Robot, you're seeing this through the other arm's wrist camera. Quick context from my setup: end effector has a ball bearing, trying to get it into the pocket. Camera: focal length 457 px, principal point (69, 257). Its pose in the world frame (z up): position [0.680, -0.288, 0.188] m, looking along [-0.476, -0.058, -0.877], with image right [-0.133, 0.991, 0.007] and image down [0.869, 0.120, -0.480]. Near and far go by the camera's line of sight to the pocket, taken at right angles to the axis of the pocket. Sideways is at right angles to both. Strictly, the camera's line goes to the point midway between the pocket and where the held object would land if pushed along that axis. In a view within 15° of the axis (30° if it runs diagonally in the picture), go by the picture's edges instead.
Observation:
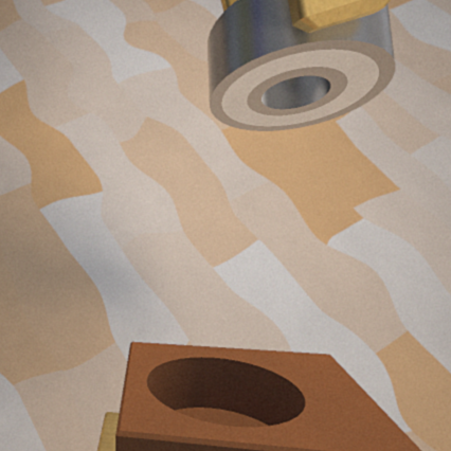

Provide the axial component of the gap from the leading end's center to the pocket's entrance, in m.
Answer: 0.066 m
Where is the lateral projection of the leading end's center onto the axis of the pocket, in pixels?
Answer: (240, 92)
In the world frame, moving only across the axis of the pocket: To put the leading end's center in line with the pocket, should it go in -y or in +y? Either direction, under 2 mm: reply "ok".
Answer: -y
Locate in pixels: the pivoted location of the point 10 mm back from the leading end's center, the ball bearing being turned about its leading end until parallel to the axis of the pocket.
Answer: (299, 43)
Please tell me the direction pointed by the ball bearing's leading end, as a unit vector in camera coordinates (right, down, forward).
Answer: [-0.02, 0.98, -0.19]
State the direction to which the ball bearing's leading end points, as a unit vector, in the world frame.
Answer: [0.95, 0.11, -0.31]
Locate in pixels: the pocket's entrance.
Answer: (222, 386)
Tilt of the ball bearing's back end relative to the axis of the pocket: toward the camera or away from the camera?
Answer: Away
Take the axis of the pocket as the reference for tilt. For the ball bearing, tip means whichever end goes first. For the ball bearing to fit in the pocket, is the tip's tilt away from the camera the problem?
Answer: No
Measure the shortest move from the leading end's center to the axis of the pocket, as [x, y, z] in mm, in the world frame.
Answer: [2.4, -12.0, 0.9]
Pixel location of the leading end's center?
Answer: (295, 93)
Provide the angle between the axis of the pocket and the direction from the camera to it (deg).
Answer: 65 degrees
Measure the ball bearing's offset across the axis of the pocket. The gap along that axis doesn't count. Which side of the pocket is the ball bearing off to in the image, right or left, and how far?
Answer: Right, 11 mm
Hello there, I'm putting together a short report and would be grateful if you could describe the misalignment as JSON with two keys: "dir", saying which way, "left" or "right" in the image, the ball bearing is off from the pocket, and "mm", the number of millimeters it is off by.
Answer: {"dir": "right", "mm": 11}
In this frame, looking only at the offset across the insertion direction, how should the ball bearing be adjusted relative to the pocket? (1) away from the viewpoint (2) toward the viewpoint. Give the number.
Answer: 2
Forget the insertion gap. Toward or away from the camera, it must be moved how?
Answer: Toward the camera
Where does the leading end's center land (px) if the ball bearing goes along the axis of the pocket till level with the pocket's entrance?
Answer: (271, 383)
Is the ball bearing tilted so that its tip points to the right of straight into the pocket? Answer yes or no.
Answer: yes
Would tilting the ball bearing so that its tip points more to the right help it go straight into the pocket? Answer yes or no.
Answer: no
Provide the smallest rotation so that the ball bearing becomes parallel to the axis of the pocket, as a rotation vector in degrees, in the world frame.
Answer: [-2, 21, 1]
